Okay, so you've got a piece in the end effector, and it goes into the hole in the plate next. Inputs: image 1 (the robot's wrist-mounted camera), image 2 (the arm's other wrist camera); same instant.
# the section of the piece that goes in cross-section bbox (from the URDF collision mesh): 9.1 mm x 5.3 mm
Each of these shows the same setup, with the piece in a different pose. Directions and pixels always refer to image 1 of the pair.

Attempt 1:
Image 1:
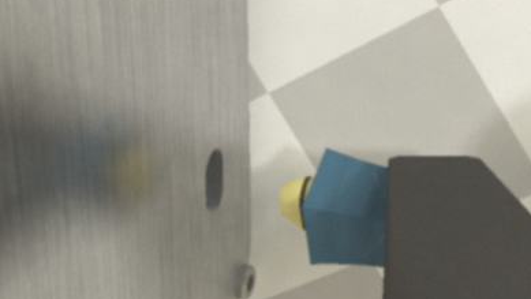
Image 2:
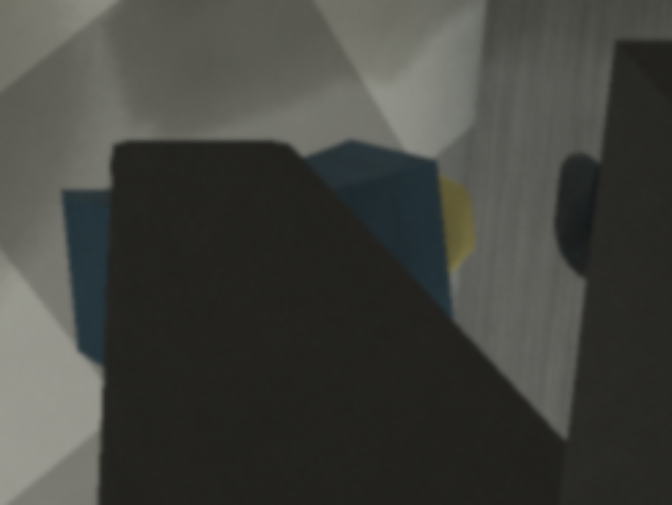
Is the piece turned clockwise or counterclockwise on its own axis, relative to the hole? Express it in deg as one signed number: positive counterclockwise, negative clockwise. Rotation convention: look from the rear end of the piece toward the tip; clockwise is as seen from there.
18.4

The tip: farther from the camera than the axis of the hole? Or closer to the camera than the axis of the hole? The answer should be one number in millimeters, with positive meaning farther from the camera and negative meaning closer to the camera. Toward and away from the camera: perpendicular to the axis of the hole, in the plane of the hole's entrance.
1.4

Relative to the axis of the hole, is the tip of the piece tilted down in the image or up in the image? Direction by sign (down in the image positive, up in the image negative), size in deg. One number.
0.0

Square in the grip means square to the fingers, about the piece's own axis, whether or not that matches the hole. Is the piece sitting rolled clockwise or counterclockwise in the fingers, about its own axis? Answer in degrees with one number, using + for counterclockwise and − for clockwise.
18.4
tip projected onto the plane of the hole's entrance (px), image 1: (216, 187)

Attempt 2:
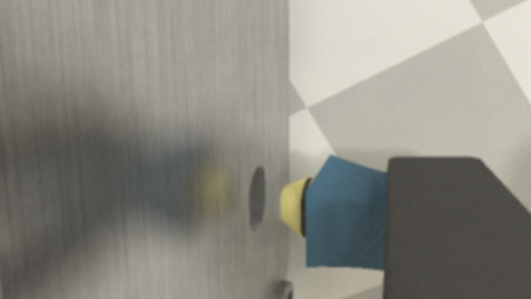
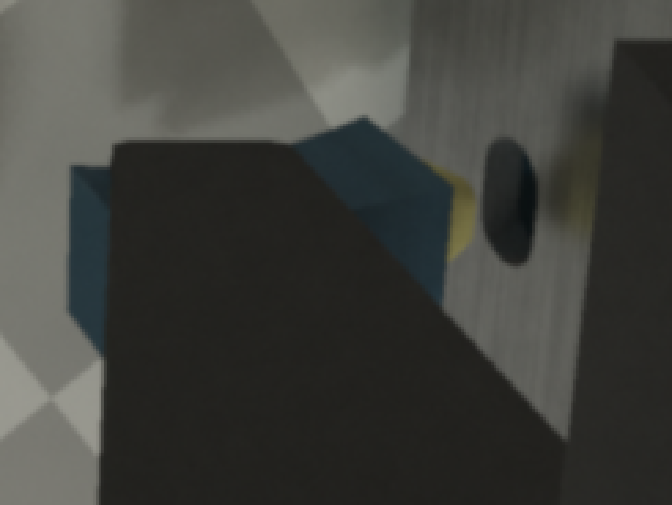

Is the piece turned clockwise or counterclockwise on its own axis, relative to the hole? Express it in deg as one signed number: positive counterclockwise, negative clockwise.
0.0

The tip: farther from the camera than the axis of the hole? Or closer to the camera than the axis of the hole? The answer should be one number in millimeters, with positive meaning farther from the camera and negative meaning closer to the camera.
0.0

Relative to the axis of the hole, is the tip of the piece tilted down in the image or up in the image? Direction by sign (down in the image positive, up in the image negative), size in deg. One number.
0.0

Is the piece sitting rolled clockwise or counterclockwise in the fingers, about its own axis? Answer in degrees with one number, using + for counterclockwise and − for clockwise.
0.0
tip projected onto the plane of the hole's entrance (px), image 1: (257, 198)

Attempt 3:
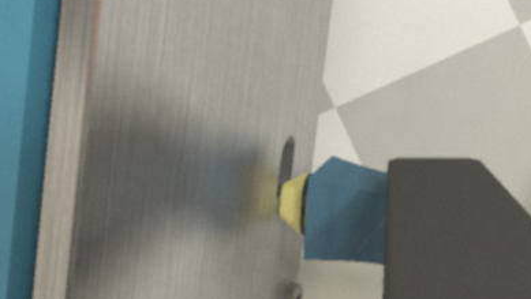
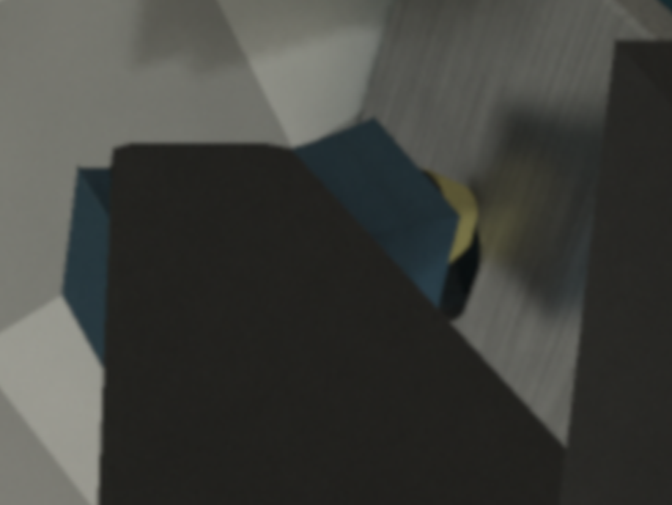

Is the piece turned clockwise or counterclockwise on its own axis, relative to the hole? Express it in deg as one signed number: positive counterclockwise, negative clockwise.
2.4

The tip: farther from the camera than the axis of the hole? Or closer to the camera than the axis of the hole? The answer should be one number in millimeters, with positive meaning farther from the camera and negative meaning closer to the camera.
1.3

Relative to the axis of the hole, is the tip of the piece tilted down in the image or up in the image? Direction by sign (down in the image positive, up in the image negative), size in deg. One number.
2.3

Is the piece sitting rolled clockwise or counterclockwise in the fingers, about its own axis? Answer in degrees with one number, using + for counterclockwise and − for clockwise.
-11.3
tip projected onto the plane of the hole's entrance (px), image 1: (282, 199)

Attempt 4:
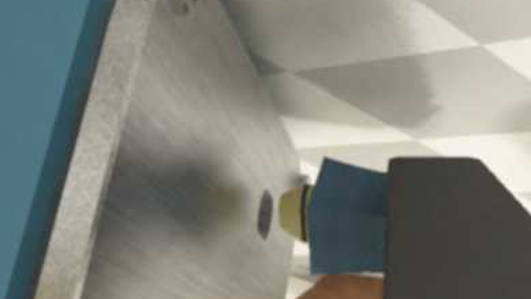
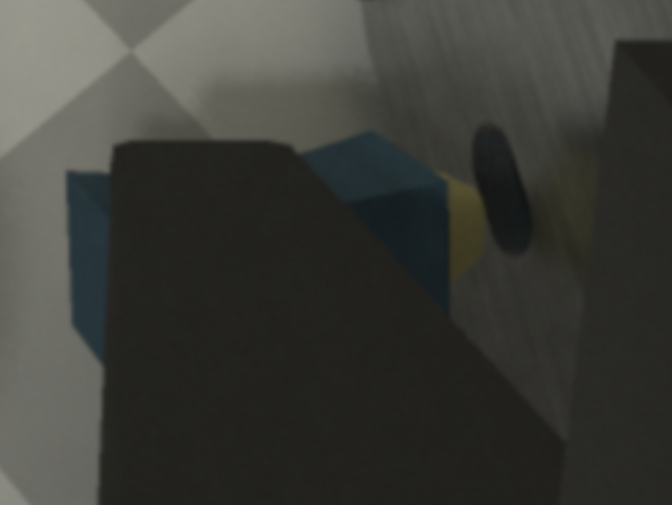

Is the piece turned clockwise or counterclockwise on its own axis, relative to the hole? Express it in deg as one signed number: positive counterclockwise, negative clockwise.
-38.8

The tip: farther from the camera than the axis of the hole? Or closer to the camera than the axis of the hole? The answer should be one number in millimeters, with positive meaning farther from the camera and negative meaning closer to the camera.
-2.1

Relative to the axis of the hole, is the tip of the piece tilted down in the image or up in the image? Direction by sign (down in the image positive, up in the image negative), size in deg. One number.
1.5

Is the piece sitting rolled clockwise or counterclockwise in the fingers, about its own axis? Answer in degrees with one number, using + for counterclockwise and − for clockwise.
8.8
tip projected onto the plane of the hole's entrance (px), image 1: (263, 208)

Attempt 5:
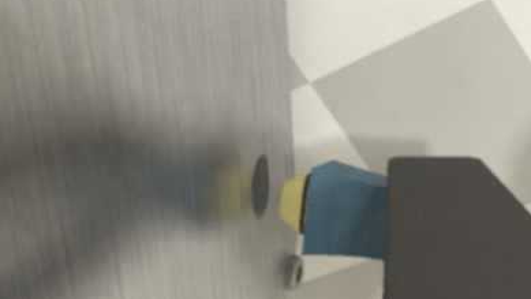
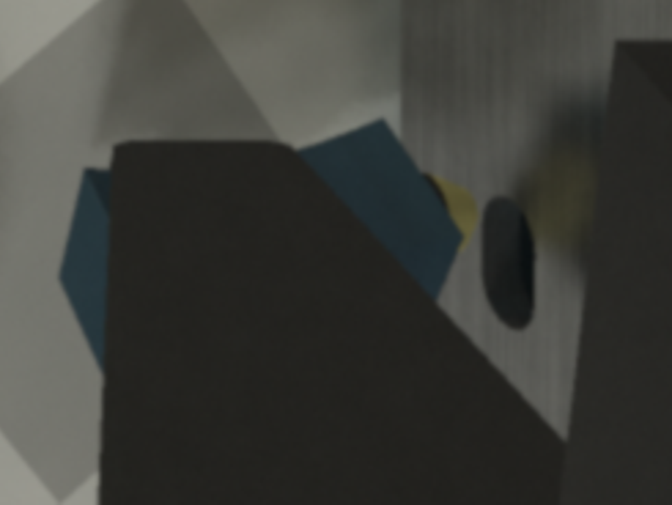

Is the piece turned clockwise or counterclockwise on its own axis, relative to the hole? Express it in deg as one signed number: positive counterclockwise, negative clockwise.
-27.8

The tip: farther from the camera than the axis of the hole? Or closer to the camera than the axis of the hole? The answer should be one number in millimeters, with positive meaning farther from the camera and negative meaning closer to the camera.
3.7

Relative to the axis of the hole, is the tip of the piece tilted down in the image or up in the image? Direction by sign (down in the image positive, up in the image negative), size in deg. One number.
0.0

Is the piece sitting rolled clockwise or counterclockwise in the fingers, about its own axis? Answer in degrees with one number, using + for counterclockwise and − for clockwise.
-20.3
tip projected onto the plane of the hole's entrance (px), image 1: (267, 196)

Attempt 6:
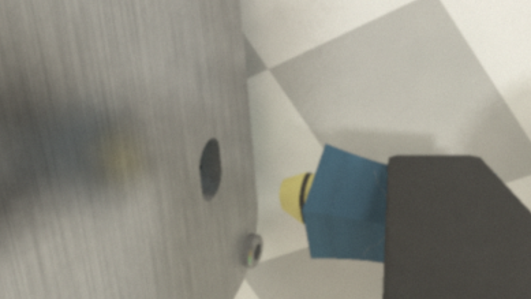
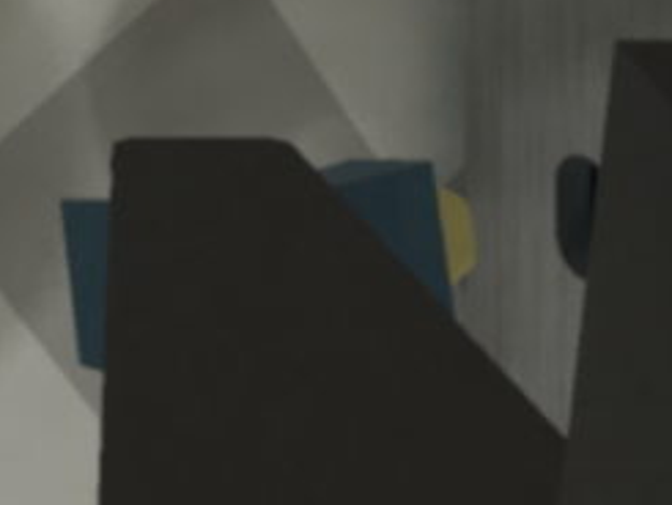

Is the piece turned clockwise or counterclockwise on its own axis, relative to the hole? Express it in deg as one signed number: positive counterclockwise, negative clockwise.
16.6

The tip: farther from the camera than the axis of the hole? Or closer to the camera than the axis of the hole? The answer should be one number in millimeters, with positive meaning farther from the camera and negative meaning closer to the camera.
0.6

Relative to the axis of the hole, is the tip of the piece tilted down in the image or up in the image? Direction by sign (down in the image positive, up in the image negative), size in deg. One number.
1.0

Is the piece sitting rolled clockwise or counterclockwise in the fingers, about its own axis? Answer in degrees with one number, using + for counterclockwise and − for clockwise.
25.9
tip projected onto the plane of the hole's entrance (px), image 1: (210, 178)
